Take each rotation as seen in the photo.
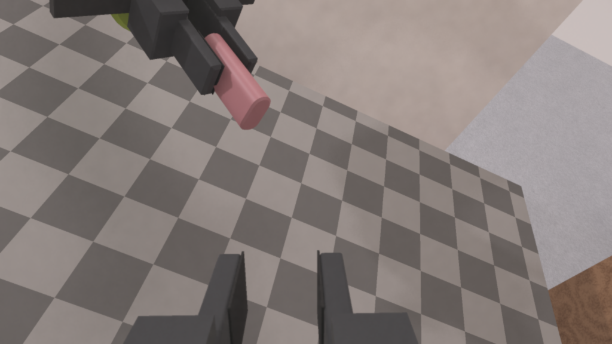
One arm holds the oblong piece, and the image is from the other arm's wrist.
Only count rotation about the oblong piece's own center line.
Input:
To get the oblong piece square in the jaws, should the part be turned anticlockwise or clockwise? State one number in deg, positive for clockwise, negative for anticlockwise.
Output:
-14.9

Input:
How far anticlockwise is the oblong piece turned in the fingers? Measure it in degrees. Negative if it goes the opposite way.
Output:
-14.9
